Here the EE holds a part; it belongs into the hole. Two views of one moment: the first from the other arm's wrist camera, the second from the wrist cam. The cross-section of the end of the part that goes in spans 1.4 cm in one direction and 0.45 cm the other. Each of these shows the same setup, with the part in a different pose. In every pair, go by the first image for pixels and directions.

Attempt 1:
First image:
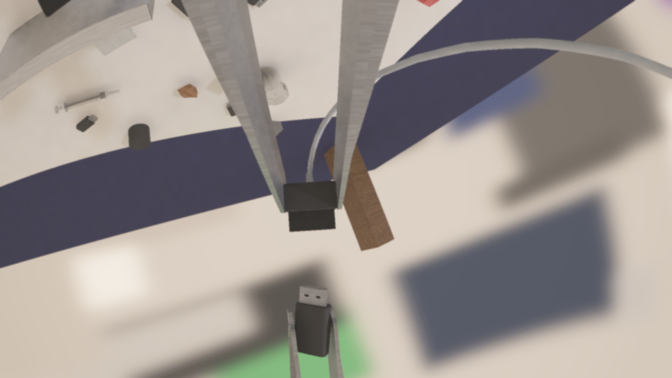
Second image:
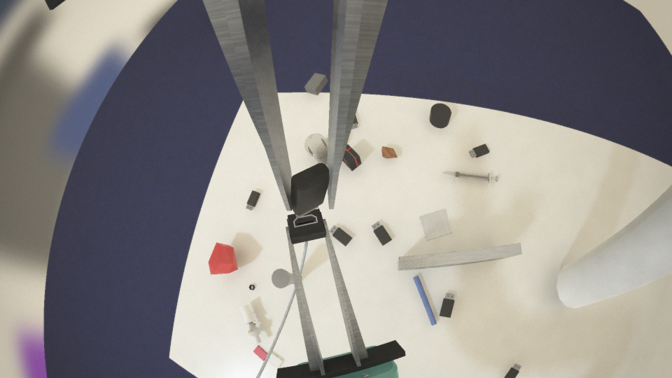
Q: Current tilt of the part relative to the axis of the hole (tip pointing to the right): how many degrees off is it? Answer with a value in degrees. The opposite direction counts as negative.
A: 7.1
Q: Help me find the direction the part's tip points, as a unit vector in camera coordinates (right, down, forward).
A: [0.05, -0.99, 0.12]

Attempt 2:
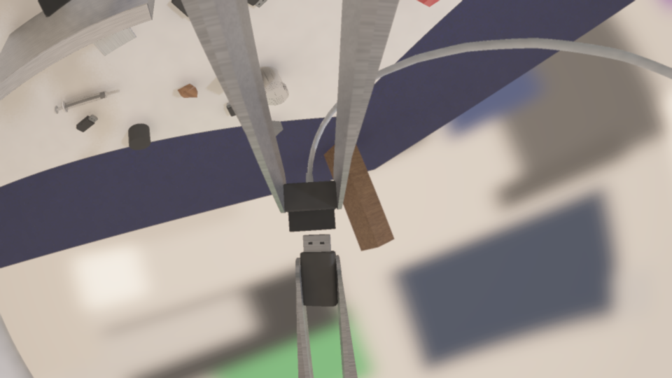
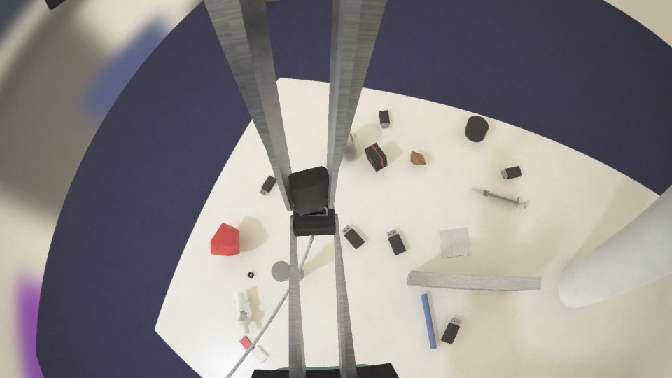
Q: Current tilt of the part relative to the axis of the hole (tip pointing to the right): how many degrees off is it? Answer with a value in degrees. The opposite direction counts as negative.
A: 1.4
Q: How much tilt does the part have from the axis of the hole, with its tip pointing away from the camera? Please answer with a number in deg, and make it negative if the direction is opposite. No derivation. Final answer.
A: 0.0
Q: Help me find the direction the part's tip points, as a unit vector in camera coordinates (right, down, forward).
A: [-0.05, -0.99, 0.12]

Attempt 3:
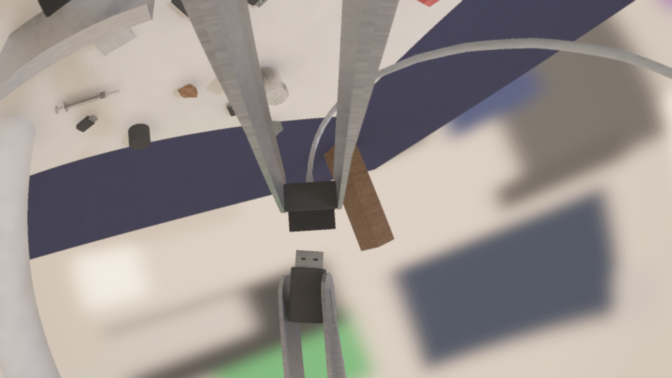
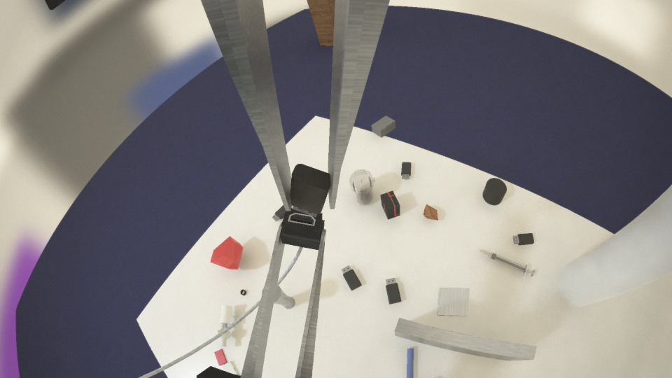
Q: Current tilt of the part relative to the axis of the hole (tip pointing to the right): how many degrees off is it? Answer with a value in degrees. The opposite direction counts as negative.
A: 7.8
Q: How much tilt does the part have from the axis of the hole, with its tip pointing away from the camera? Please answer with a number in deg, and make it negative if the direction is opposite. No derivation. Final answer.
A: 7.3
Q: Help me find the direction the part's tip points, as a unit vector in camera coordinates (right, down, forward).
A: [0.05, -0.97, 0.25]

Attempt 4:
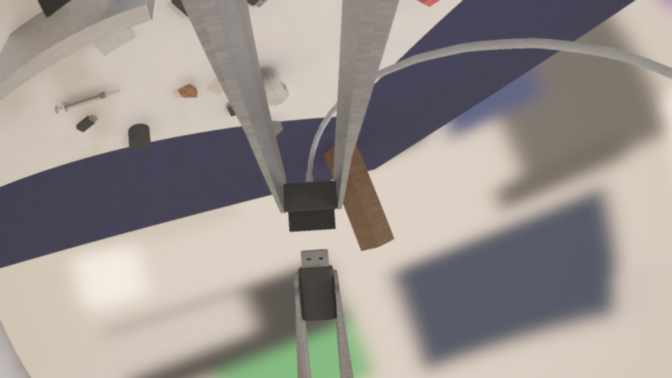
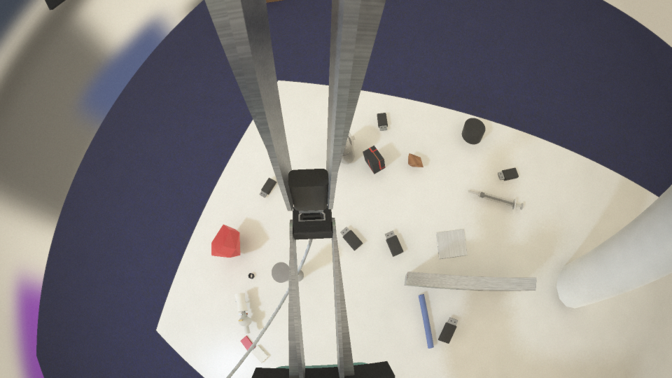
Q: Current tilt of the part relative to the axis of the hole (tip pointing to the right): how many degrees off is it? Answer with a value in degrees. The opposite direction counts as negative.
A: 0.0
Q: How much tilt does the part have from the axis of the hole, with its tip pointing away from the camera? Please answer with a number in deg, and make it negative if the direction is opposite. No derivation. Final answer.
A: 0.0
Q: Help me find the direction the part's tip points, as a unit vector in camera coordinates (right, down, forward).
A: [-0.07, -0.99, 0.12]

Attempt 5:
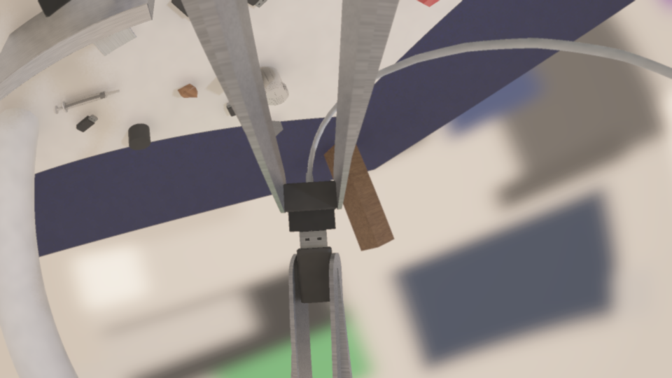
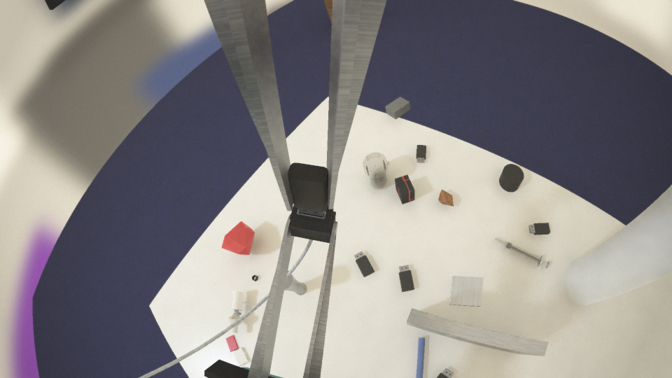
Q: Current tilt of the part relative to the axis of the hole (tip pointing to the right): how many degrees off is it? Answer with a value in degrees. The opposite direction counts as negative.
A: 0.0
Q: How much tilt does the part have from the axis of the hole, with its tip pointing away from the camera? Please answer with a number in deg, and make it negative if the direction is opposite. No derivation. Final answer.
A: 0.1
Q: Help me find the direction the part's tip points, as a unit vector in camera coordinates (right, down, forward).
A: [-0.07, -0.99, 0.12]

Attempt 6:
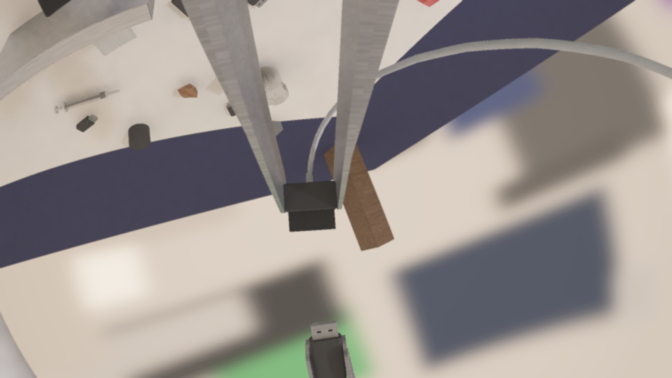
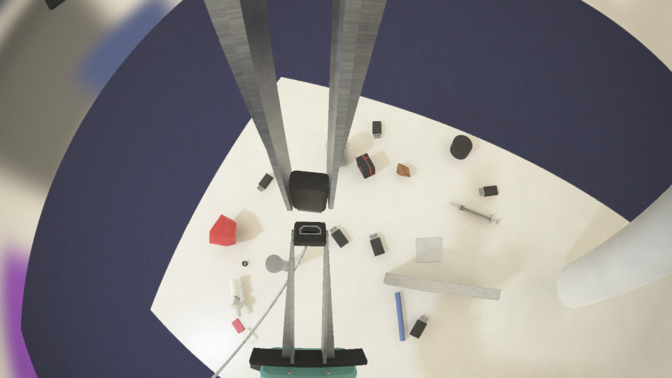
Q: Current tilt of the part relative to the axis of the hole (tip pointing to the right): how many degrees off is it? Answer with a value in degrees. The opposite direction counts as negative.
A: -2.4
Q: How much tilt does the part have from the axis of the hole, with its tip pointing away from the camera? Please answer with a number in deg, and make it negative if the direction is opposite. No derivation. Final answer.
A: 0.0
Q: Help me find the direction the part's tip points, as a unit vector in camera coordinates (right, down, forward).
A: [-0.11, -0.99, 0.12]
